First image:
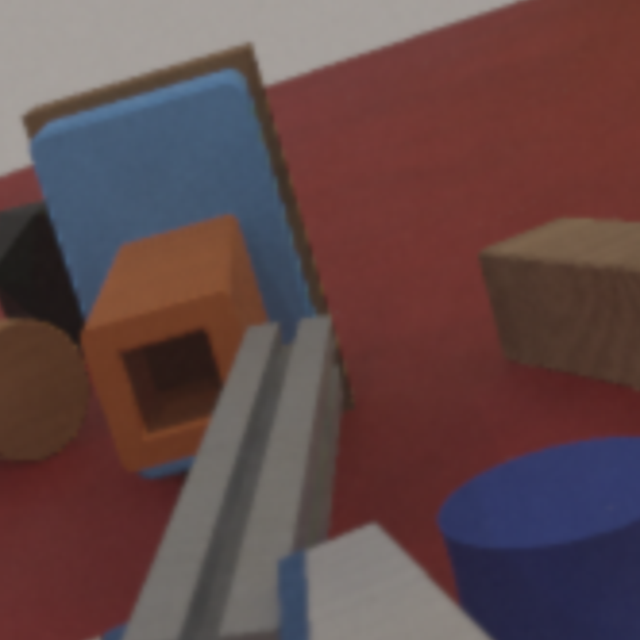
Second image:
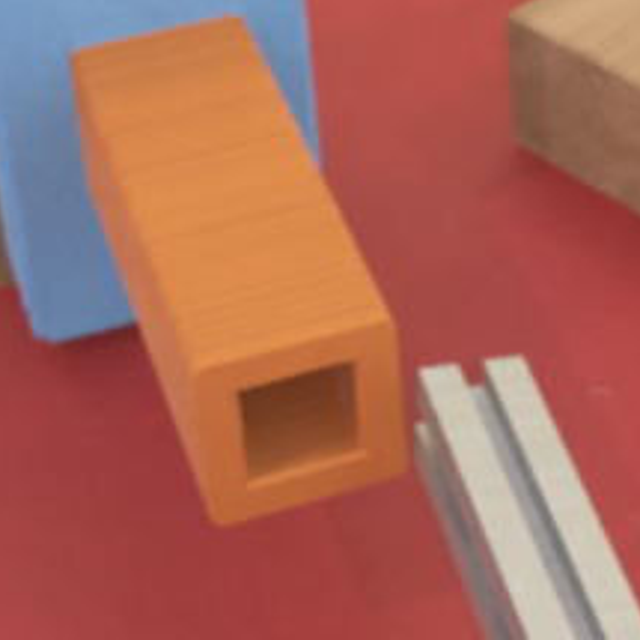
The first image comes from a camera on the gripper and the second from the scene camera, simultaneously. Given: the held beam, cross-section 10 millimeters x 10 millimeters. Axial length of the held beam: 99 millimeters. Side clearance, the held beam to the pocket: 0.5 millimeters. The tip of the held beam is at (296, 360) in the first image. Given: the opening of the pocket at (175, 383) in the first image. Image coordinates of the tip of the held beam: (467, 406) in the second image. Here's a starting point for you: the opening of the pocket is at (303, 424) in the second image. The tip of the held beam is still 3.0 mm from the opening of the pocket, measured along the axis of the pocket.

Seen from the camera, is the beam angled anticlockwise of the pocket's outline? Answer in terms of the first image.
No

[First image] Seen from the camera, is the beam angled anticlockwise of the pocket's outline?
No

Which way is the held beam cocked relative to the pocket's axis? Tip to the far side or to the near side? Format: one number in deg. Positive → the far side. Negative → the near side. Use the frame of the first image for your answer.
2

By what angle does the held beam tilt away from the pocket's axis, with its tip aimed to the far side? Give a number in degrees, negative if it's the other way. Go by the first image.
2

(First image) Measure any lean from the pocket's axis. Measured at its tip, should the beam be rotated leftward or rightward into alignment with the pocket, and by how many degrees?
Leftward, 4°

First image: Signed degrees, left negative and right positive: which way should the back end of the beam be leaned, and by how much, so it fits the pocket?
+4°

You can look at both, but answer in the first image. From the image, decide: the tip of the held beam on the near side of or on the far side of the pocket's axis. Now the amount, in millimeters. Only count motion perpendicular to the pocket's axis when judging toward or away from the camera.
Near side, 5 mm

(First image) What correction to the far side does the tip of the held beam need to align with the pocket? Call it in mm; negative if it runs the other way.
5
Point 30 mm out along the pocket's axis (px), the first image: (161, 459)
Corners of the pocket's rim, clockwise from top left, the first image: (119, 354), (205, 329), (231, 412), (146, 436)
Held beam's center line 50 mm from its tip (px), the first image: (266, 481)
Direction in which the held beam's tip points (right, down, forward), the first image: [0.07, -0.26, 0.96]
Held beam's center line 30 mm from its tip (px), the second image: (556, 614)
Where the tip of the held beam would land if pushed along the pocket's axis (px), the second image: (457, 386)
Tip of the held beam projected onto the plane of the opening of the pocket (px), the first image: (295, 354)

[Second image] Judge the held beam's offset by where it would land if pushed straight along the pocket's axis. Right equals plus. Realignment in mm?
-15 mm

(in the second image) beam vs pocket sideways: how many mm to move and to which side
15 mm, left
